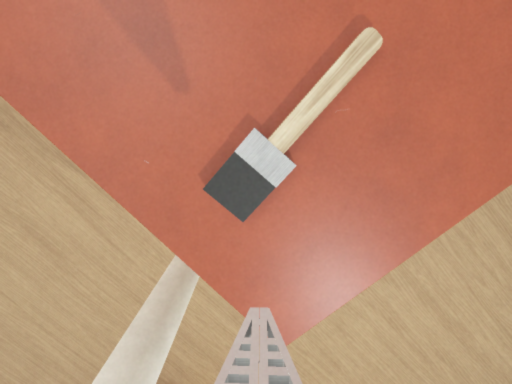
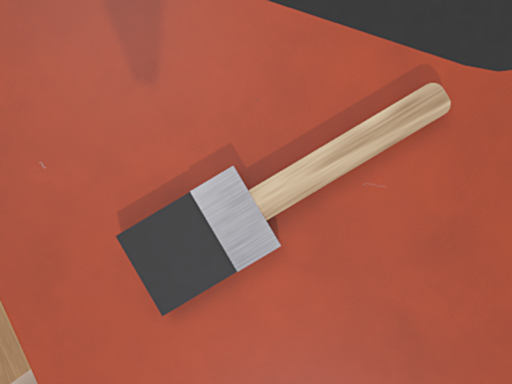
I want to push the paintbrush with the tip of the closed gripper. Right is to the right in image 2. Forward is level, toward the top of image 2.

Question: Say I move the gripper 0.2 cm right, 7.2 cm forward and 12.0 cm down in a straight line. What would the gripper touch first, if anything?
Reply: The paintbrush
